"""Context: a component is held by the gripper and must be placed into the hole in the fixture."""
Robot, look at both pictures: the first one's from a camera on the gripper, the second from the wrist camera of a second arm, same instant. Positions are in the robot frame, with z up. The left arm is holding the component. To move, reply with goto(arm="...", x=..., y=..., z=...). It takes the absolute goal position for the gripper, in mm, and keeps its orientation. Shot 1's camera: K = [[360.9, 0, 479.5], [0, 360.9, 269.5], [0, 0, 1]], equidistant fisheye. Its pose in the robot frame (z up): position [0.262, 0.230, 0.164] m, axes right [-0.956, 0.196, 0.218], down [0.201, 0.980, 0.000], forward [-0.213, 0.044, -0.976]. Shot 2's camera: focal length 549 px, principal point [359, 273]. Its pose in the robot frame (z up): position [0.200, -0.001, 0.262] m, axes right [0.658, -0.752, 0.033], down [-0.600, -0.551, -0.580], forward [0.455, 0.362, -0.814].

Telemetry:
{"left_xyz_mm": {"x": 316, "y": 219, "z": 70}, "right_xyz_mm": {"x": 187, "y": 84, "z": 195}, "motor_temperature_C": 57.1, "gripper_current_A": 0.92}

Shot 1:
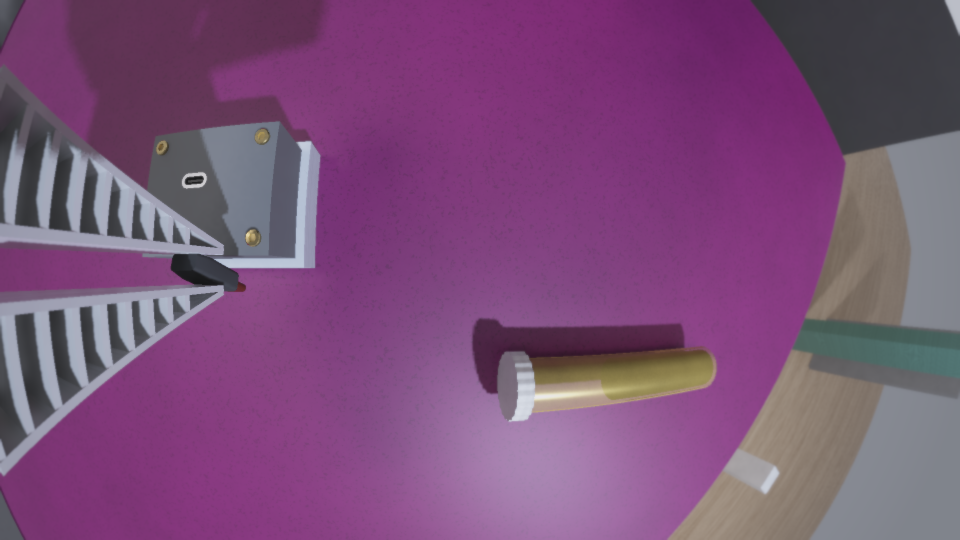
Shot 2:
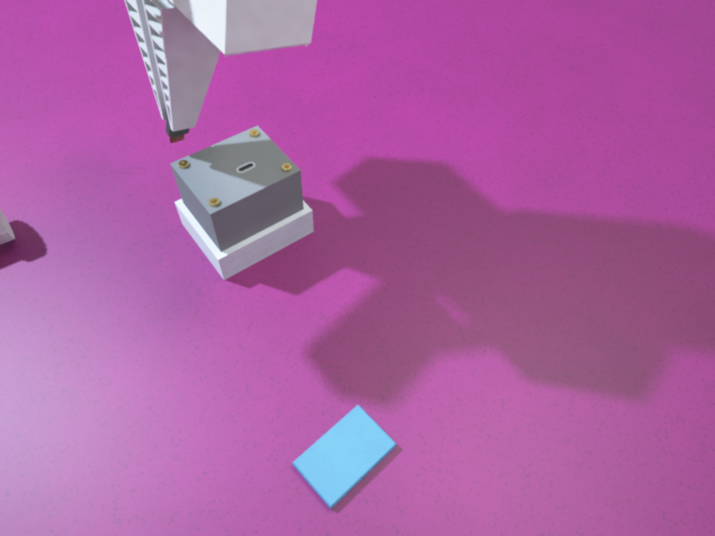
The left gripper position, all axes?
{"x": 316, "y": 219, "z": 70}

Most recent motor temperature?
57.1 C
